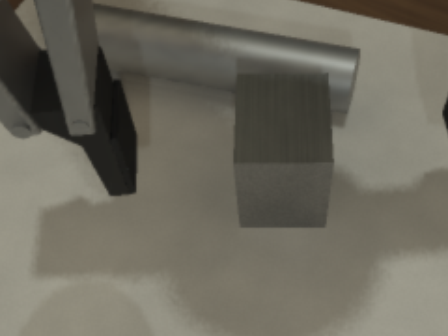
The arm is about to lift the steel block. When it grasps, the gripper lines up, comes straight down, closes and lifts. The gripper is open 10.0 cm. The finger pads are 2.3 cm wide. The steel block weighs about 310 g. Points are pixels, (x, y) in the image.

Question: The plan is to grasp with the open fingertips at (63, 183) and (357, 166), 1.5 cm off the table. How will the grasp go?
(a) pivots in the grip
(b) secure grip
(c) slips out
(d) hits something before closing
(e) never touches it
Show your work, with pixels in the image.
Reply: Way in: clear.
The fingers overlap it by 2.0 cm from their tips.
Width at the pads: 2.9 cm
Once gripped, the pads press on it head-on.
Weight: about 310 g
Center of mass: (282, 153), 0.5 cm horizontally from the middle of where it's gripped
The pads can hold that.
Answer: b
